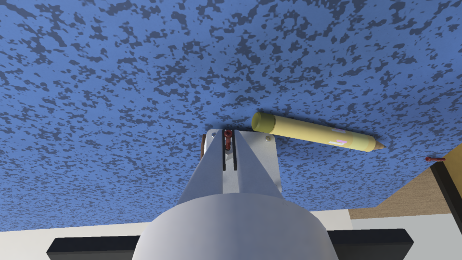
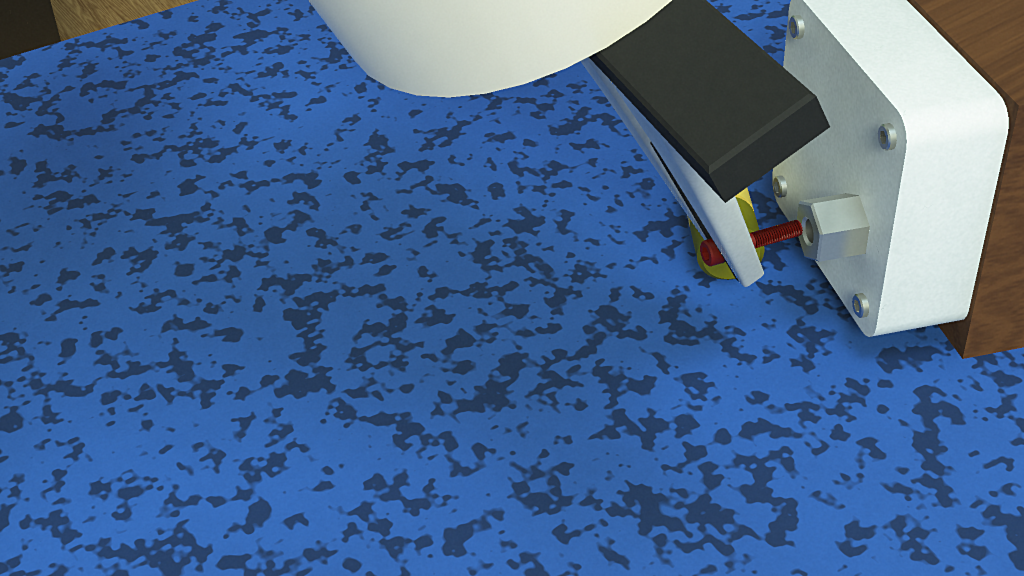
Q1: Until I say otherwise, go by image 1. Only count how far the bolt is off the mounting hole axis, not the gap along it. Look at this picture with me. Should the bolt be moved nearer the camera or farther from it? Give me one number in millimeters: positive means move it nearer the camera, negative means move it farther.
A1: -1.1 mm
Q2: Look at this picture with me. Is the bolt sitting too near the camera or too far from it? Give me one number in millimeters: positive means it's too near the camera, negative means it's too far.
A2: +1.1 mm
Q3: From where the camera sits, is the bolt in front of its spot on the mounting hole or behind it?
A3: in front
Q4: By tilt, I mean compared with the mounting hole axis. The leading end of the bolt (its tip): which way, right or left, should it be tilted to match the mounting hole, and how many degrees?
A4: Left, 9°
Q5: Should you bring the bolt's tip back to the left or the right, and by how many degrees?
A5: The left, 9°
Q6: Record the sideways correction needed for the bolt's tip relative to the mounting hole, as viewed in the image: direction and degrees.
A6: Left, 9°
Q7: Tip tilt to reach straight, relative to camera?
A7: 4° toward the camera.
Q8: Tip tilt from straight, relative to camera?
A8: 4° away from the camera.
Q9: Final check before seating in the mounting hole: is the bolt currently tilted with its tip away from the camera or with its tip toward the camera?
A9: It is tilted with its tip 4° away from the camera.
